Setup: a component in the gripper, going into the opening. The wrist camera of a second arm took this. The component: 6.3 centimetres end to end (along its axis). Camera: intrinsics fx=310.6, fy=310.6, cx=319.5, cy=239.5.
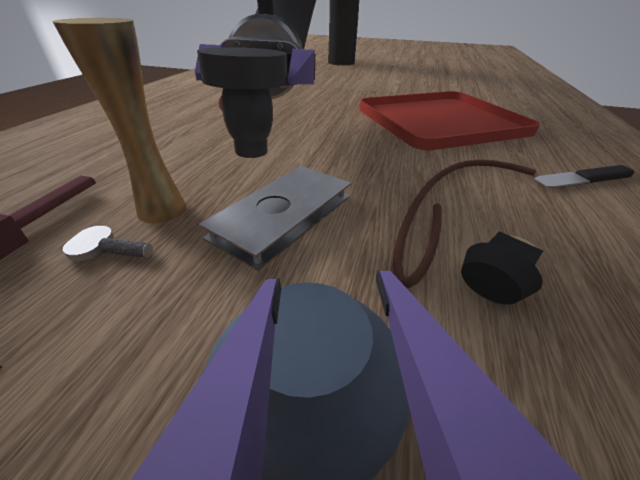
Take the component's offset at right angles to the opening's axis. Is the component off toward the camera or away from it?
away

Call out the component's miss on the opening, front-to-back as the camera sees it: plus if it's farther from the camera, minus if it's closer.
+20.5 mm

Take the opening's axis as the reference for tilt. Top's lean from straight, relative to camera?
3° away from the camera.

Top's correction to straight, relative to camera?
3° toward the camera.

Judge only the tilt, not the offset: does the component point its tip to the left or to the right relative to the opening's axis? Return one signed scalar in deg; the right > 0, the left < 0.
-2

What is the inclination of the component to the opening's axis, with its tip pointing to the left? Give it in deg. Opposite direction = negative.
+2
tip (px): (251, 152)
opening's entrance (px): (273, 204)
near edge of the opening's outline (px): (274, 213)
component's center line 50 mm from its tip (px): (244, 75)
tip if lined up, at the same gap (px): (270, 163)
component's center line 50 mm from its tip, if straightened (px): (242, 76)
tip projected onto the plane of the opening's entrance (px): (256, 191)
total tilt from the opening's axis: 4°
